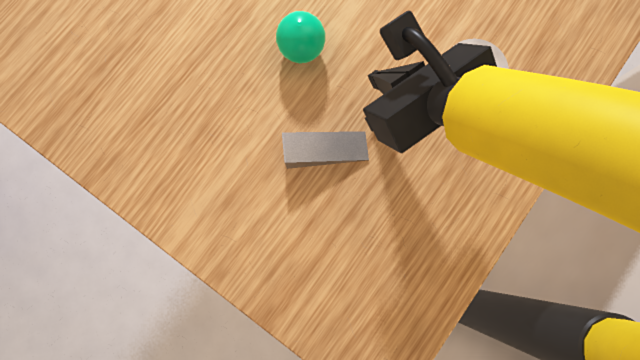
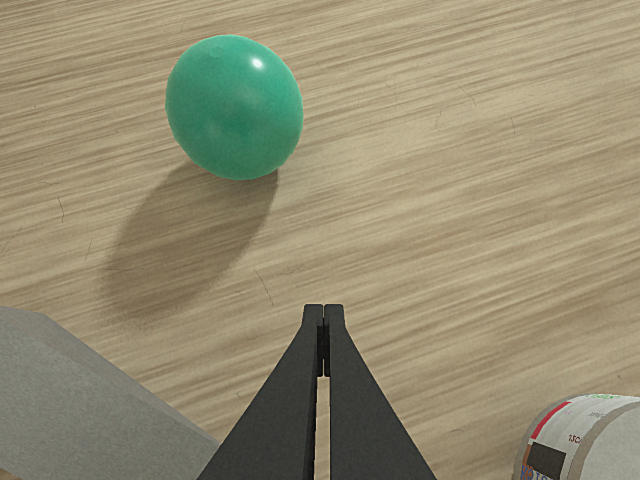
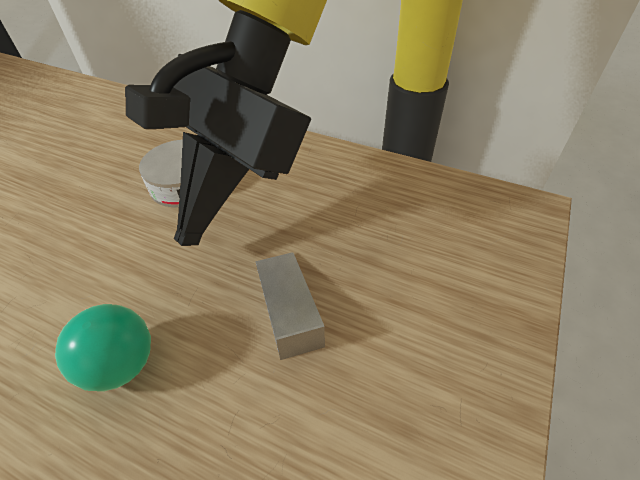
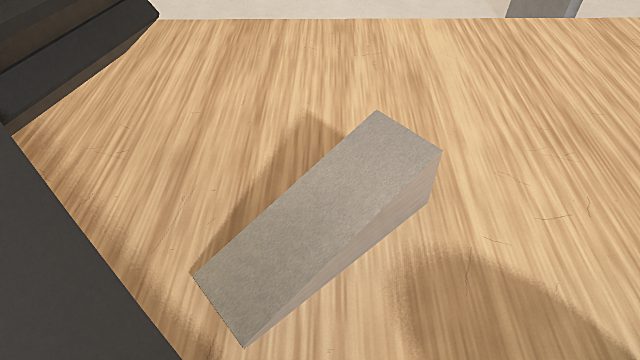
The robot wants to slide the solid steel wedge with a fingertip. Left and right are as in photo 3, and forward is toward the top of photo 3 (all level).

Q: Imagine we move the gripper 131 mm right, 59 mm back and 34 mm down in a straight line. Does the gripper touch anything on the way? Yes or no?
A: Yes
